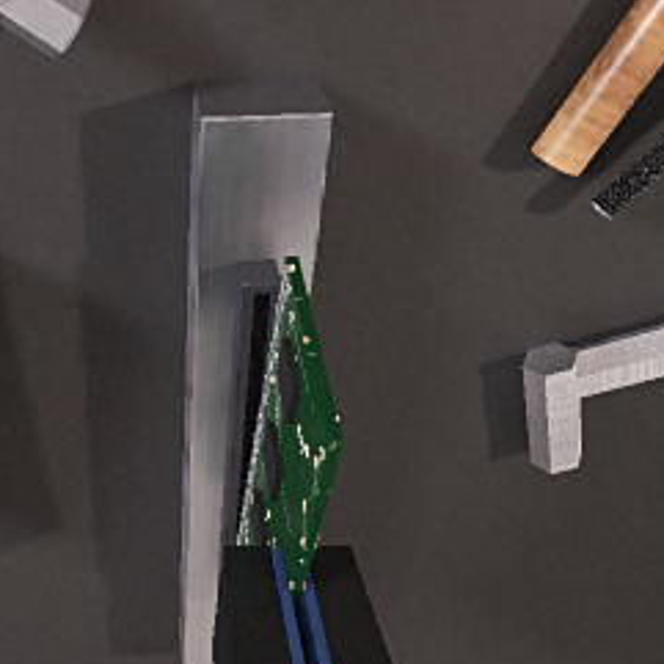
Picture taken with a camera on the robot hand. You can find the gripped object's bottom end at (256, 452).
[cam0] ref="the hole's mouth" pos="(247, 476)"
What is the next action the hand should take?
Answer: Tilt the gripped object's back end 6° nearer to the camera, pivoting on its leading end. Twist it 2° anticlockwise, as seen from its back end. Move the gripped object 2.2 mm to the left and 14.6 mm further from the camera. Then push it straight in.

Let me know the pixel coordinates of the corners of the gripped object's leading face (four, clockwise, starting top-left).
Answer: (283, 265), (296, 265), (238, 581), (229, 581)

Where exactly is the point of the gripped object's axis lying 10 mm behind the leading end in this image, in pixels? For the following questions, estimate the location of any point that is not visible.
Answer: (264, 503)

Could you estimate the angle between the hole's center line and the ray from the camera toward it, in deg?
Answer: 43

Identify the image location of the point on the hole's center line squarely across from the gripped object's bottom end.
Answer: (254, 520)

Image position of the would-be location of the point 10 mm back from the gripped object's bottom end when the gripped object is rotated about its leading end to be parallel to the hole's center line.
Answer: (265, 497)

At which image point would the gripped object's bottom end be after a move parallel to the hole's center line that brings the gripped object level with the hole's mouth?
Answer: (248, 408)
